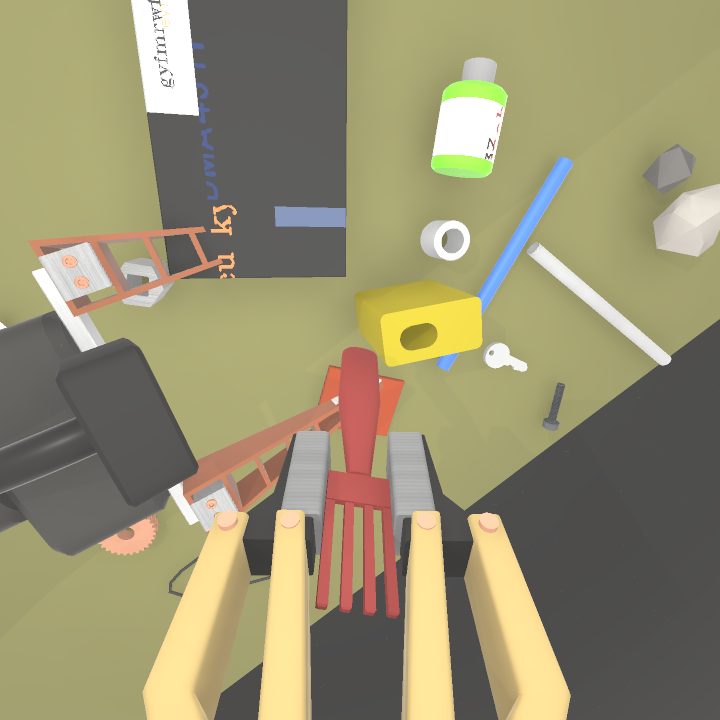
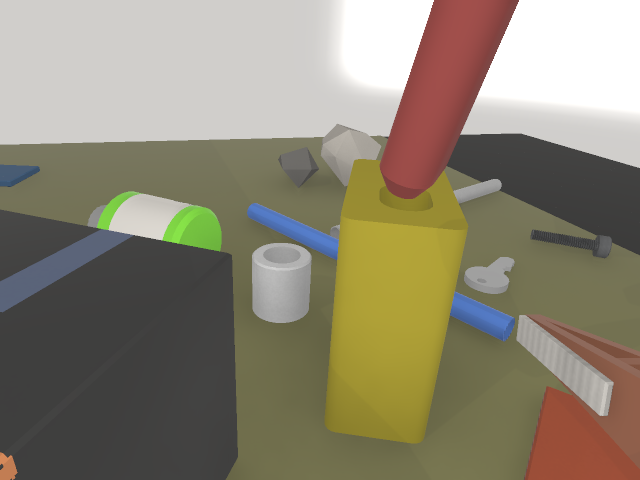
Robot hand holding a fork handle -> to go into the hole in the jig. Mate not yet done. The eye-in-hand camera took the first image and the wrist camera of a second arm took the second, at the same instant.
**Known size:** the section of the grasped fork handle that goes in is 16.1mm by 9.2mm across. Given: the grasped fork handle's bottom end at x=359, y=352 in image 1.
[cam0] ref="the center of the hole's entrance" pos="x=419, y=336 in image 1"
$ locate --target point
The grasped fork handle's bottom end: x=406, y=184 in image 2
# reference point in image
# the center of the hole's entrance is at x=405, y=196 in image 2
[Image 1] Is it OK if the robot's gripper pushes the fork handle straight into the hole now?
Not yet. Tilt the fork handle's back end 12° right and 12° toward the top of the picture, pivoting on its leading end. Roll it 20° counterclockwise, as seen from its back end. Shift the fork handle 33.3 mm right and 1.7 mm toward the top of the picture. Then slide it straight in.
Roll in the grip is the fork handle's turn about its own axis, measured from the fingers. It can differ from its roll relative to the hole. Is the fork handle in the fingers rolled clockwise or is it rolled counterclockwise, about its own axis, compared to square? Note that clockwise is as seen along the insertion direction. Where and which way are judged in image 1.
clockwise
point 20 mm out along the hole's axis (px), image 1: x=434, y=348
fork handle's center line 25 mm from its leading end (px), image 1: x=359, y=384
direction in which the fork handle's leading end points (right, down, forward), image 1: [0.00, -0.53, 0.85]
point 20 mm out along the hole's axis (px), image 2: x=417, y=115
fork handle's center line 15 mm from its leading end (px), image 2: x=438, y=102
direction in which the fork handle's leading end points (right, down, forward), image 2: [-0.20, 0.75, 0.63]
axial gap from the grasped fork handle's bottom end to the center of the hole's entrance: 13.3 mm
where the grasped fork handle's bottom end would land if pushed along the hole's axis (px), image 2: x=396, y=253
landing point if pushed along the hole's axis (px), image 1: x=353, y=344
